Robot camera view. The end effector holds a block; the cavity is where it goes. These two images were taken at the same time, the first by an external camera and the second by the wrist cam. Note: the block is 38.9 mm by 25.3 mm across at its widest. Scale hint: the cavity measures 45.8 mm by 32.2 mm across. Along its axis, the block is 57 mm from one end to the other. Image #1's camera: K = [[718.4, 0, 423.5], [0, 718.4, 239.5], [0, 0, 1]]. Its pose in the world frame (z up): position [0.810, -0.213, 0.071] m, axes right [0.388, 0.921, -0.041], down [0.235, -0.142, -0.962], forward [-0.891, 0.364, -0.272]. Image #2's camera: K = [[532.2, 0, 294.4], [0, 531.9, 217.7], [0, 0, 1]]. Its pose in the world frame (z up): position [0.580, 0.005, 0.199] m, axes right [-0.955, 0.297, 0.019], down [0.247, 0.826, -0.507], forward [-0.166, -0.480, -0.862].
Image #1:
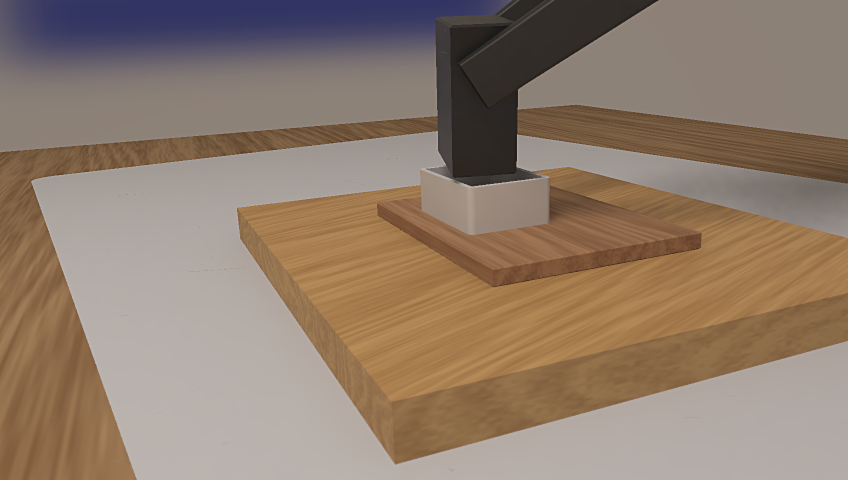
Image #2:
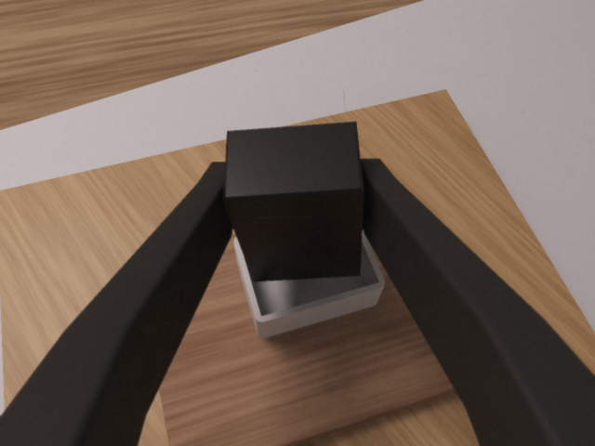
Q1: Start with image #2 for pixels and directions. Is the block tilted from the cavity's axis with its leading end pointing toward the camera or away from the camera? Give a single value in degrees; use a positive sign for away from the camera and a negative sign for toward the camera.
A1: 1

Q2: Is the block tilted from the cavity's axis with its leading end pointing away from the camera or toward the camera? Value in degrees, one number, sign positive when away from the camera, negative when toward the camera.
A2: 1

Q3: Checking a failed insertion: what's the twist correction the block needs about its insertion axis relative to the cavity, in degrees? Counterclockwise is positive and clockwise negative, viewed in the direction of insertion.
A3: 16°

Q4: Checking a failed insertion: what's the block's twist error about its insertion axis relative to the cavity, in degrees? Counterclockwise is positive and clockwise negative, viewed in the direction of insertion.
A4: -16°

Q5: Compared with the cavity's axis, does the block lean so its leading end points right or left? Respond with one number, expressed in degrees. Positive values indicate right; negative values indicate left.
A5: 6

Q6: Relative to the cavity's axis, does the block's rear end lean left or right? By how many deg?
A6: left, 6°

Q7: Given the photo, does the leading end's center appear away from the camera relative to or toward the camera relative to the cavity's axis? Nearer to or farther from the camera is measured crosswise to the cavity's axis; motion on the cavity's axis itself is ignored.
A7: away

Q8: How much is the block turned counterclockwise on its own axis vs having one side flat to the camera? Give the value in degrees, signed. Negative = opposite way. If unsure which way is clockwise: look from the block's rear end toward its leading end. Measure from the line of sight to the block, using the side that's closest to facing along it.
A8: -6

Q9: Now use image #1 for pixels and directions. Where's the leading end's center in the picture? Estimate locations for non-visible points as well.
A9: (475, 163)

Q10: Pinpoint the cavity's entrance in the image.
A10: (481, 172)

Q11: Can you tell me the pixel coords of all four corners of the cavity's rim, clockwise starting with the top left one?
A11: (424, 168), (490, 161), (544, 177), (471, 186)

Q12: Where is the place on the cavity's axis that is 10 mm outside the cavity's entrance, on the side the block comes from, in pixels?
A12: (481, 148)

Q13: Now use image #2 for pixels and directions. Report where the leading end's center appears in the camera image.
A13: (305, 249)

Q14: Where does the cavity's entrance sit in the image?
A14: (307, 261)

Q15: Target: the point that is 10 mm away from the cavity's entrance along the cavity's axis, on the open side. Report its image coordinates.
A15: (309, 249)

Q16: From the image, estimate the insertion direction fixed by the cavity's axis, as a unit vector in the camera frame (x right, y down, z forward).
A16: [-0.02, 0.51, 0.86]

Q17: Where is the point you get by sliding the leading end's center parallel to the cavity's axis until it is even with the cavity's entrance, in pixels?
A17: (305, 254)

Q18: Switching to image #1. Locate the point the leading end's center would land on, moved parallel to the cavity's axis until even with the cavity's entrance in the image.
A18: (475, 173)
